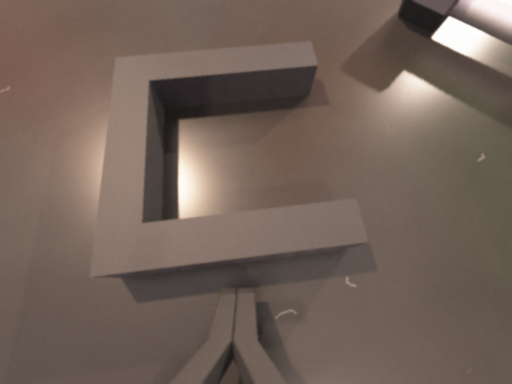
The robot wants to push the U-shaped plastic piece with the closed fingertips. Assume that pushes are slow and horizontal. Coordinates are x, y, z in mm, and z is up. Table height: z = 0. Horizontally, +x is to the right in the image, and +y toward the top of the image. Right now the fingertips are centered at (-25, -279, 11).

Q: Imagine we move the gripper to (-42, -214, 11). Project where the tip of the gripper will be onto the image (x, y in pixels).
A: (214, 192)

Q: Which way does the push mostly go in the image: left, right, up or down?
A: up

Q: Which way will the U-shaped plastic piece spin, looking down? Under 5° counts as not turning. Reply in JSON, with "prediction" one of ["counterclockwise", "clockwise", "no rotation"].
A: {"prediction": "no rotation"}

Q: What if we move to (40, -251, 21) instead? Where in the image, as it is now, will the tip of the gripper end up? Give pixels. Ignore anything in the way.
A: (351, 246)
